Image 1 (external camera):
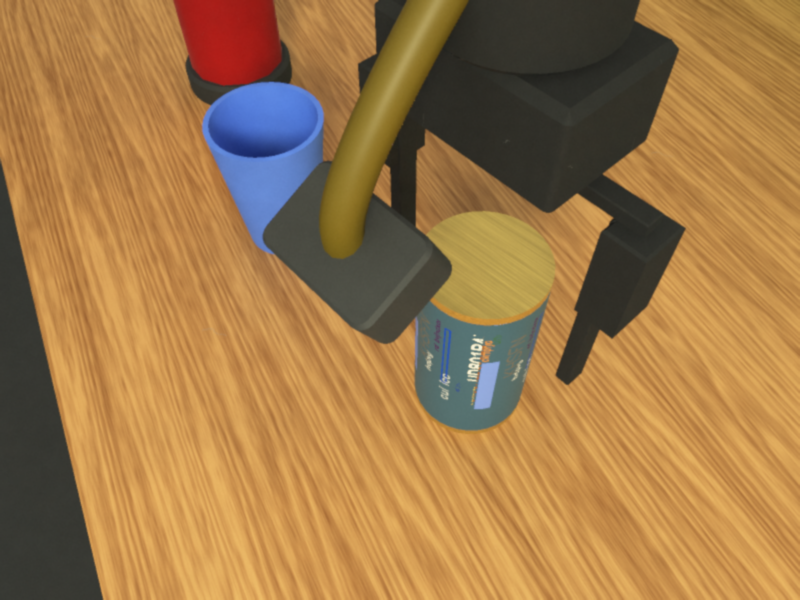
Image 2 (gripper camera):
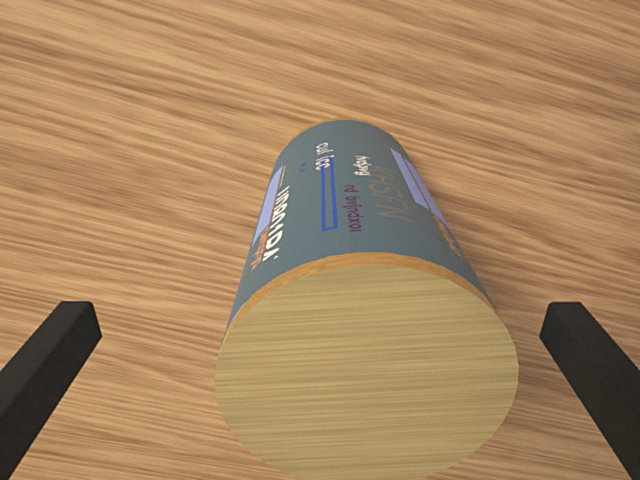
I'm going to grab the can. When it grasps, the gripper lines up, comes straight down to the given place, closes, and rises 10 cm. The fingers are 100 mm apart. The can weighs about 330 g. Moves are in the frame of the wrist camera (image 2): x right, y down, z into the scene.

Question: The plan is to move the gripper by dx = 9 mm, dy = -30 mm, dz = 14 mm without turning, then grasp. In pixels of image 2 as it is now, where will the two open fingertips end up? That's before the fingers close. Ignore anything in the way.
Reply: (162, 189) and (549, 190)

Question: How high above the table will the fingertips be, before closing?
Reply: 85 mm

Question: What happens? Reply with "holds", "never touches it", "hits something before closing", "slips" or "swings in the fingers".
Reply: slips

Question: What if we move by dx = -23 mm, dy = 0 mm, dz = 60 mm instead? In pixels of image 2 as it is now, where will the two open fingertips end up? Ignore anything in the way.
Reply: (118, 288) and (395, 288)

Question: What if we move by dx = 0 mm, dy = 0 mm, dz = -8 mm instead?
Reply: (80, 323) and (560, 324)

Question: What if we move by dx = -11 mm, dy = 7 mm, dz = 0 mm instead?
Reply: (53, 346) and (493, 347)
